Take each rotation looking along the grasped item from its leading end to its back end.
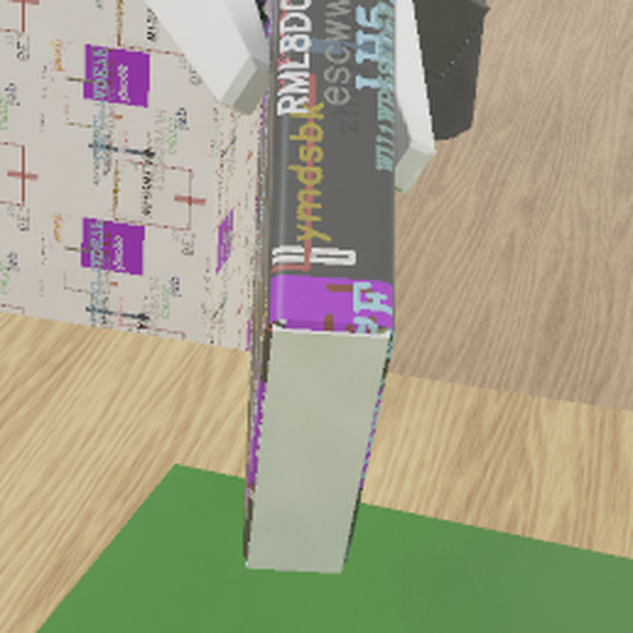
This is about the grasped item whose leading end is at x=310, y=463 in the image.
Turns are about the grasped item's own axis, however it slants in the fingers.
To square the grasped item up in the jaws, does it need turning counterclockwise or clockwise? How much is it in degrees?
31° clockwise
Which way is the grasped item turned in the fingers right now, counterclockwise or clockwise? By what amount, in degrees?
31° counterclockwise
